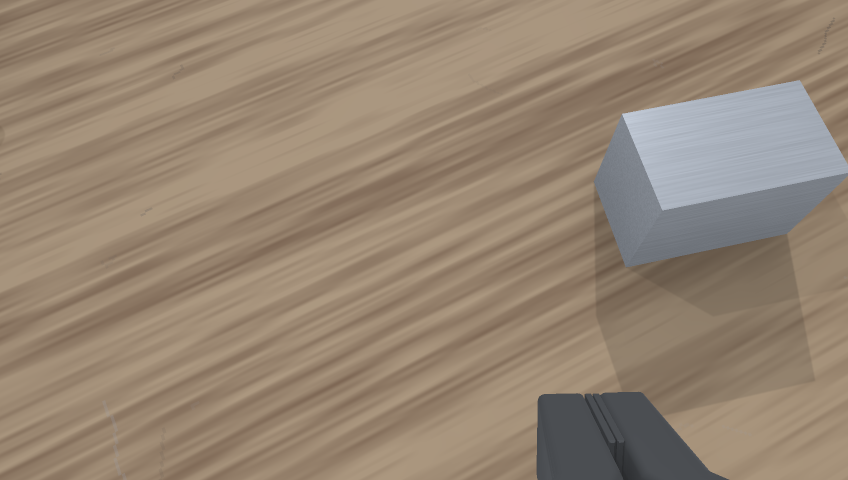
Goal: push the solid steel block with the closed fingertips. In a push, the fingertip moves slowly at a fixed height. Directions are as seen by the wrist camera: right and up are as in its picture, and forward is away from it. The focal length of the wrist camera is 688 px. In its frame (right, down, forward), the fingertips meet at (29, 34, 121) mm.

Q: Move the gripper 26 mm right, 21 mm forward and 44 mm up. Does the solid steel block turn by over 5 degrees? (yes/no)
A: yes

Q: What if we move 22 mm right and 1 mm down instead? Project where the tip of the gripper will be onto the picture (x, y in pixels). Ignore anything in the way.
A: (713, 442)

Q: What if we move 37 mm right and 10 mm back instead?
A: (834, 454)
